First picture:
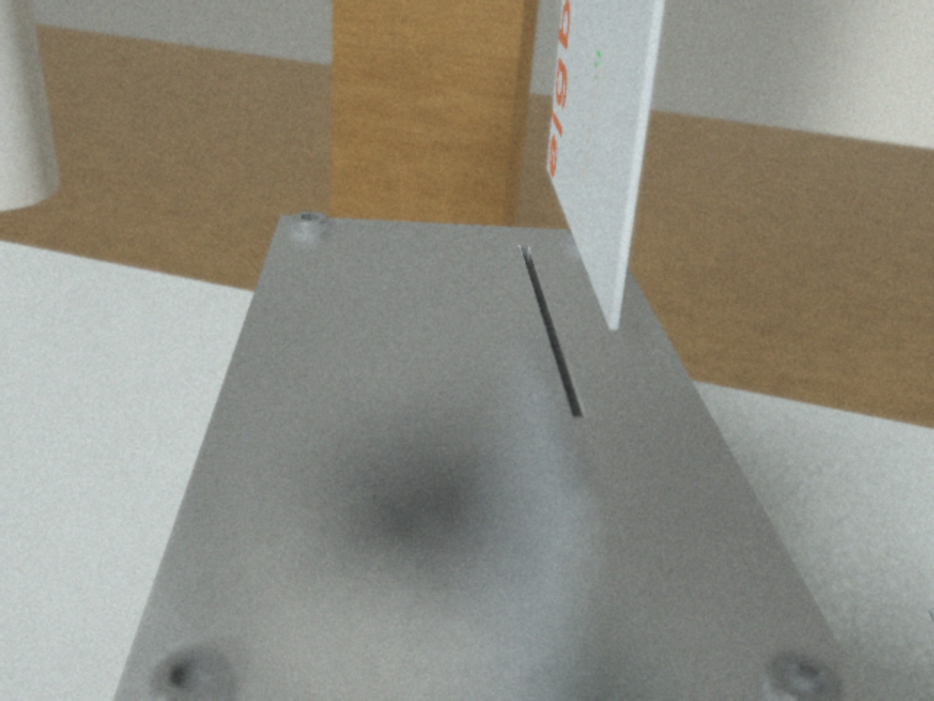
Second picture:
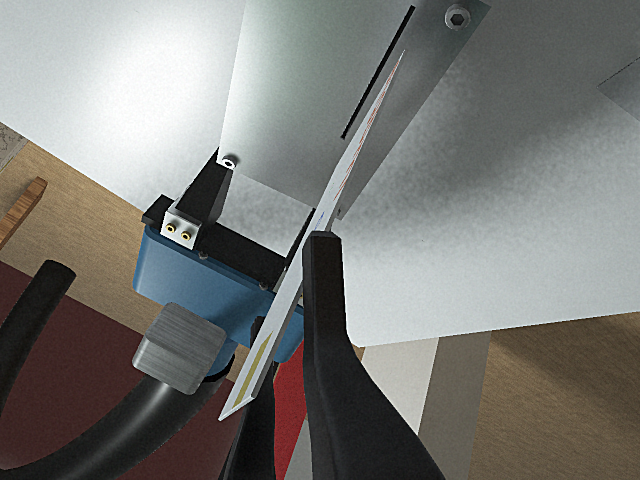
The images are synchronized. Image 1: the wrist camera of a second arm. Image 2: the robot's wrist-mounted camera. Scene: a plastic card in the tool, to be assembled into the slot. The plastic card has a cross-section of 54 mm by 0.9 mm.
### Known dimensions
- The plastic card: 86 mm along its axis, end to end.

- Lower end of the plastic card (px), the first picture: [575, 235]
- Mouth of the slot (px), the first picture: [546, 315]
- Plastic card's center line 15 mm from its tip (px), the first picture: [587, 125]
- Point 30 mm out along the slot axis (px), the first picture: [573, 102]
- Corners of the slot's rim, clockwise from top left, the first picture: [521, 247], [529, 248], [582, 411], [571, 410]
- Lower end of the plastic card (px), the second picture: [366, 117]
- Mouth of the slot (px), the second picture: [371, 83]
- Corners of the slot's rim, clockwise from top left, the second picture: [409, 9], [413, 11], [344, 137], [341, 136]
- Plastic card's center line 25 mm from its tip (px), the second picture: [336, 184]
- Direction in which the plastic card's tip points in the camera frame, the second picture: [0.36, -0.81, 0.47]
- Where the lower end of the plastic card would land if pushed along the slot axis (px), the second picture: [378, 89]
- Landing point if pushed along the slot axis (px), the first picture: [564, 318]
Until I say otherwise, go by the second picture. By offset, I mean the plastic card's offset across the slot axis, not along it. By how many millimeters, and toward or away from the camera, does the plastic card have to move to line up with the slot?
1.1 mm toward the camera.
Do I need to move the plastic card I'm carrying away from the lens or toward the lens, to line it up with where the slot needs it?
I need to move it toward the lens.
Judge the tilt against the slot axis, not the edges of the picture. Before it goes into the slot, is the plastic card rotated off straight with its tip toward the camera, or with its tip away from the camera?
It's rotated with its tip toward the camera.
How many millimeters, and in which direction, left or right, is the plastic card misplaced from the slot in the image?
2.3 mm, right
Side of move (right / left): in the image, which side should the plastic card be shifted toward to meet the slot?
Left
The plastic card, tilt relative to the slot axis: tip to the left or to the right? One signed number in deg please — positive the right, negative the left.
2
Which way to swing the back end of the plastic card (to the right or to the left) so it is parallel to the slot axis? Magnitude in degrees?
2 deg right
